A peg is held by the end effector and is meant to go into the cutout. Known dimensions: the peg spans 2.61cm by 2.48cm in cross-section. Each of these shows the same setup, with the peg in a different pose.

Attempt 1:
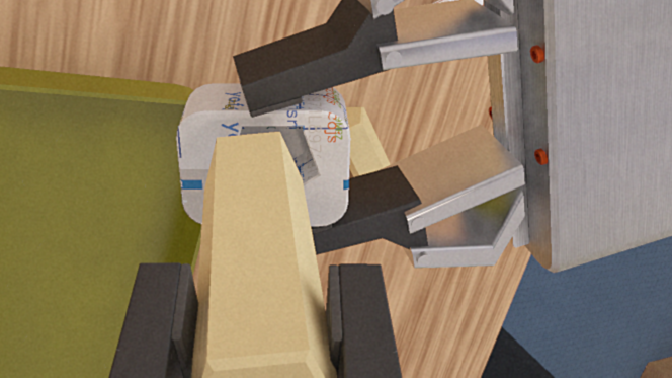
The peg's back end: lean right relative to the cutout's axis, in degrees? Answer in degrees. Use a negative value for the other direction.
5
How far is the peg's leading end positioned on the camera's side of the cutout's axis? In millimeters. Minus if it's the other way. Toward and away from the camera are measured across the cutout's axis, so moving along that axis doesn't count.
4.0
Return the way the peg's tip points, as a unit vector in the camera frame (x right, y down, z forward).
[-0.07, -0.45, 0.89]

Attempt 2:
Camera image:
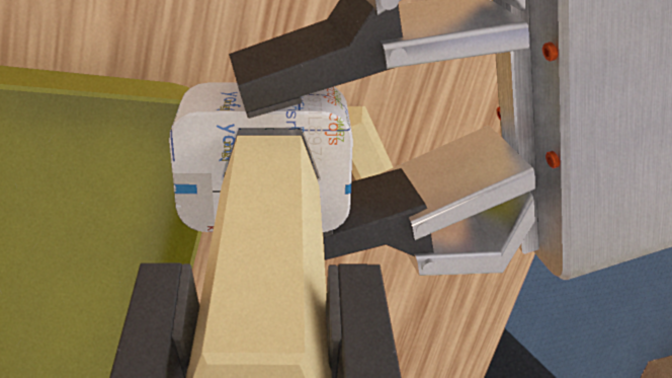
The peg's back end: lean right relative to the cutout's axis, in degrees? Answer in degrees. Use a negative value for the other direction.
0
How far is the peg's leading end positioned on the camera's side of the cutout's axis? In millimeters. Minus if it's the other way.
0.0
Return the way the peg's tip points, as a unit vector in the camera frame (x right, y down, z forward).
[0.02, -0.44, 0.90]

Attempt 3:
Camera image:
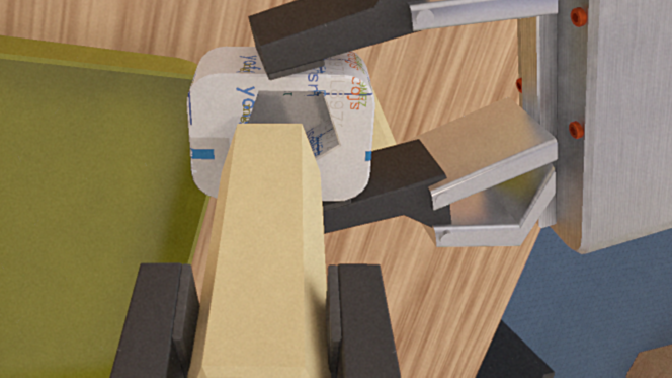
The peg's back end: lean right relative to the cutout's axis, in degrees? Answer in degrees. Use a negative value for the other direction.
0
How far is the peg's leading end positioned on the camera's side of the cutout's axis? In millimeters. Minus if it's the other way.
-6.1
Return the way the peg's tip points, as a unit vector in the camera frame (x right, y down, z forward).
[0.02, -0.52, 0.85]

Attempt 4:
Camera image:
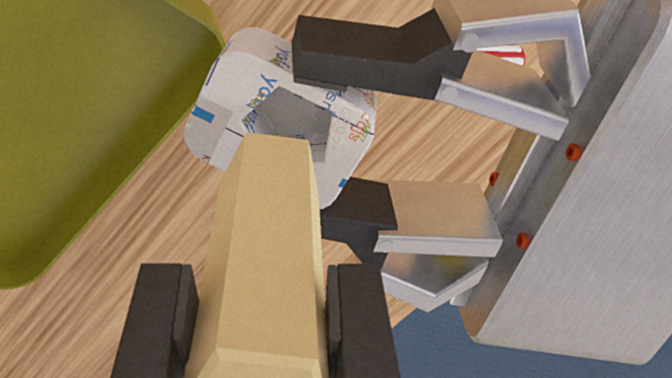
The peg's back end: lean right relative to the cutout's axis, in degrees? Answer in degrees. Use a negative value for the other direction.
8
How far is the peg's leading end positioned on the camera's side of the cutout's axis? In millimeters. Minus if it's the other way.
-5.3
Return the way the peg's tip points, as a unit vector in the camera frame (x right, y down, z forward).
[0.02, -0.44, 0.90]

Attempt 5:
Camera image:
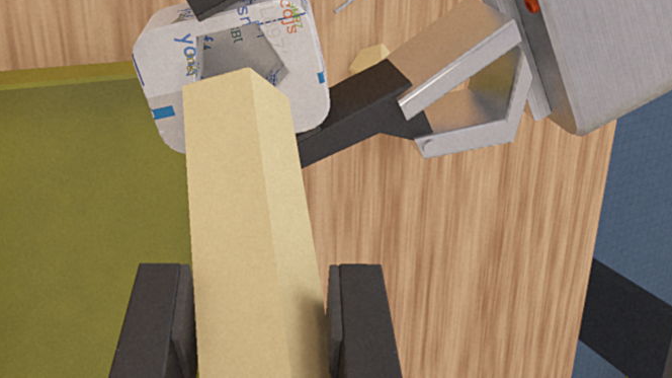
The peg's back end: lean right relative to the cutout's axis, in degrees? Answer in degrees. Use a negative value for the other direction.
15
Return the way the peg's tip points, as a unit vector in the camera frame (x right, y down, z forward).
[-0.13, -0.82, 0.55]

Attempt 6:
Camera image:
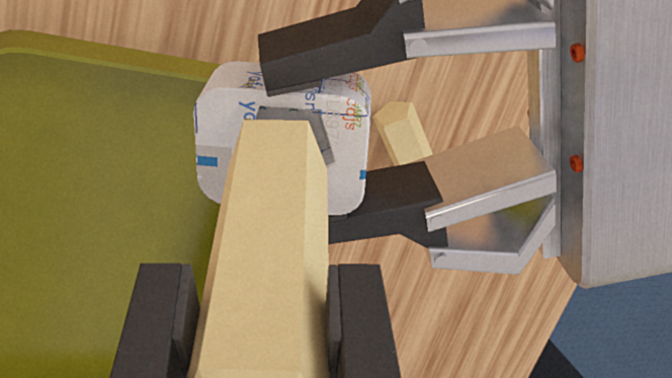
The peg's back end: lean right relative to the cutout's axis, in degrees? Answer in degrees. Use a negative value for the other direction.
6
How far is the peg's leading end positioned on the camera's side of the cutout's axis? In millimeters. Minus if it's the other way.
2.7
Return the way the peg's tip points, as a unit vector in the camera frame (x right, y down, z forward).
[0.06, -0.54, 0.84]

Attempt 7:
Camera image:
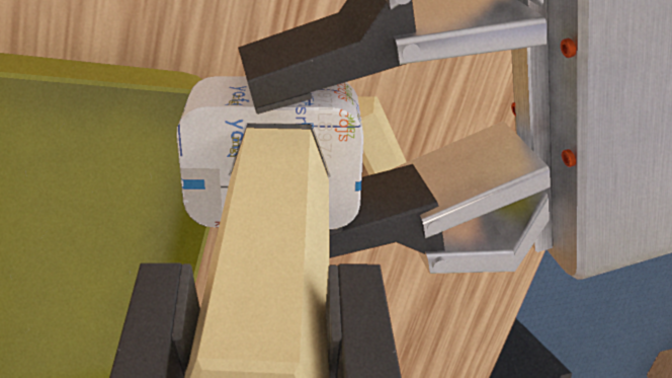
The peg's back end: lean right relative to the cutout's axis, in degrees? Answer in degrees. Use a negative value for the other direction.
-1
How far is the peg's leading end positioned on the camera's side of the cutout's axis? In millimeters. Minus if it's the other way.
0.0
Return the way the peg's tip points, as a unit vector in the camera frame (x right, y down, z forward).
[0.07, -0.49, 0.87]

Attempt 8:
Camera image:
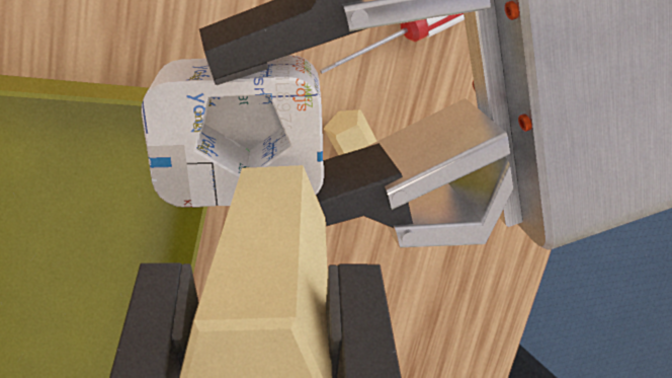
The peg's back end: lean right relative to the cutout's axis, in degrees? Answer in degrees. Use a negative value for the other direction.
-2
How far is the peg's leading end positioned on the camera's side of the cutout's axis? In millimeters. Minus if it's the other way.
-15.3
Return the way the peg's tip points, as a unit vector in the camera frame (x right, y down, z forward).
[0.05, -0.25, 0.97]
